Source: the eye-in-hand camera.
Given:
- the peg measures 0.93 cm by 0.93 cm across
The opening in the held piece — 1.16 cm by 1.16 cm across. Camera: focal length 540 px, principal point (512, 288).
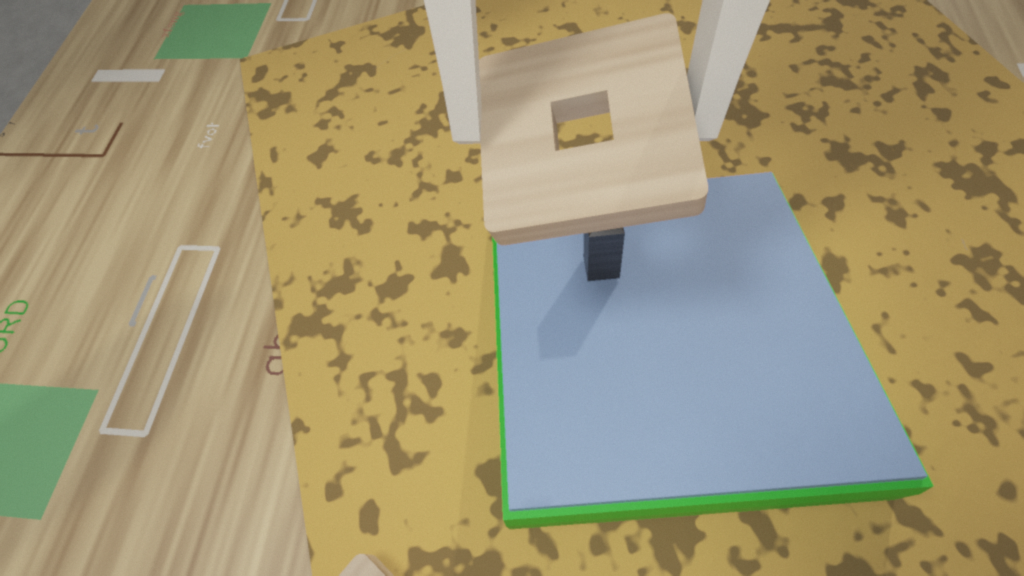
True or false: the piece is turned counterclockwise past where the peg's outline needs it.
False
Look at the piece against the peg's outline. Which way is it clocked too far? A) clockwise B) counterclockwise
A
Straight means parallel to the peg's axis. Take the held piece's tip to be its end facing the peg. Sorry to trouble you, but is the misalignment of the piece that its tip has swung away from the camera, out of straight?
Yes
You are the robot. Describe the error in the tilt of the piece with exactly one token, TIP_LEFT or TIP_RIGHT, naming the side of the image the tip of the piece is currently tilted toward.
TIP_RIGHT
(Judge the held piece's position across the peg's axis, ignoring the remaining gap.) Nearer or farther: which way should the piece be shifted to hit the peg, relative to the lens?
Farther
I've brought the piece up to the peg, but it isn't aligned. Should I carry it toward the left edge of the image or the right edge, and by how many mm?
The right edge, 5.1 mm
